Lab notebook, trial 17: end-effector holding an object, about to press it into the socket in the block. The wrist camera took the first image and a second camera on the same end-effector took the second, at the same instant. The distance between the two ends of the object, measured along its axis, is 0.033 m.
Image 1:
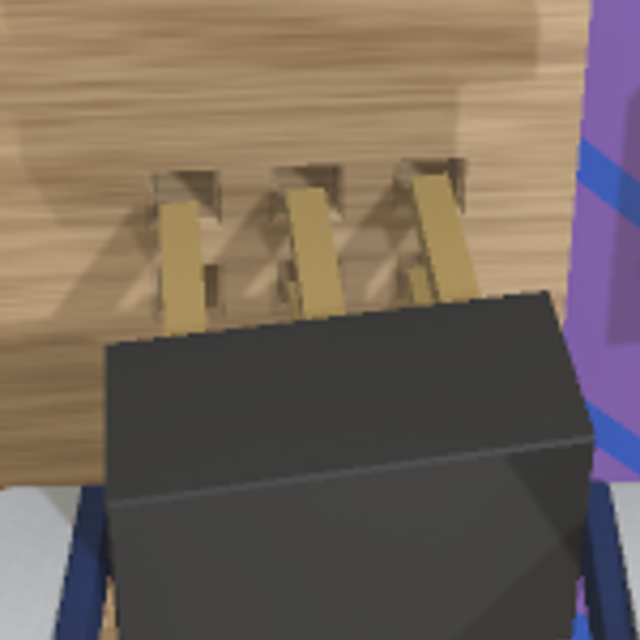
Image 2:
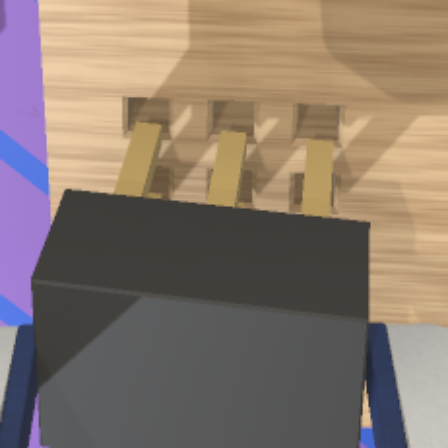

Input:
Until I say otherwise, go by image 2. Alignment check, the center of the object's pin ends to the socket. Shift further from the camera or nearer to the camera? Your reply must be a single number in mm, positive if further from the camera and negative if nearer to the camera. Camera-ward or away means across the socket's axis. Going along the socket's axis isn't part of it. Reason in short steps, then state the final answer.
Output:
Image 2: leading end at [232, 177], socket at [232, 156]
Image 1: leading end at [305, 249], socket at [307, 241]
Let g be the gap along the axis, d the offset away from image 2's camera, and s the offset to the right in image 2
s ≈ 0.3 mm
In image 2 it looks 2.8 mm out along the axis: 0.67 g + 0.74 d = 2.8
In image 1 it looks 0.7 mm out along the axis: 0.7 g - 0.71 d - 0.04 s = 0.7
Solving: g = 2.5 mm, d = 1.5 mm
Final answer: -1.5

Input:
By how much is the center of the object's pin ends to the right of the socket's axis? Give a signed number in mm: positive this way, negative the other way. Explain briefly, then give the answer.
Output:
Leading end at [232, 177], socket at [232, 156]
Gap along the axis ≈ 2.5 mm
Pushed straight in, it lands at [233, 164]
Its miss has a component of 1.8 px to the right
Scale that way ≈ 6.99 px/mm
Offset = 1.8 / 6.99 = 0.3 mm
Final answer: 0.3

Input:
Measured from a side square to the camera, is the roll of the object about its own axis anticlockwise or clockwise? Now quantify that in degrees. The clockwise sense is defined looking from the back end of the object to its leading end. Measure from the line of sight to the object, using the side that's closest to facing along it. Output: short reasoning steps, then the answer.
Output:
Across its leading end, its midline runs from [136, 167] to [330, 188]
Square to the camera, that would run from [137, 157] to [329, 197]
So it's rolled about 7° anticlockwise
Final answer: 7° anticlockwise

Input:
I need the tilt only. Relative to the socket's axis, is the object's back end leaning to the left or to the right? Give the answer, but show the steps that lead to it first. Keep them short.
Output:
Leading end at [232, 177]
30 mm back along its center line: [200, 362]
If it were straight, that would be at [221, 371]
The difference has a component of 21.9 px to the left
At about 8.74 px/mm, that's 21.9 / 8.74 = 2.5 mm
Its back end leans asin(2.5 / 30) = 5° that way, so its leading end points to the right
Final answer: left
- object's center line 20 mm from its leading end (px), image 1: [332, 429]
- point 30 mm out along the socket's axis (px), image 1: [319, 519]
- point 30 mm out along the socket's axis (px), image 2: [221, 341]
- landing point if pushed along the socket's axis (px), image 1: [304, 229]

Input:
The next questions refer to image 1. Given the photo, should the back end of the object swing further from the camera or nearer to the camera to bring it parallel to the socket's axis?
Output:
nearer

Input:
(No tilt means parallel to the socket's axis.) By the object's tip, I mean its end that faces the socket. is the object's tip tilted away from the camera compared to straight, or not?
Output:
no
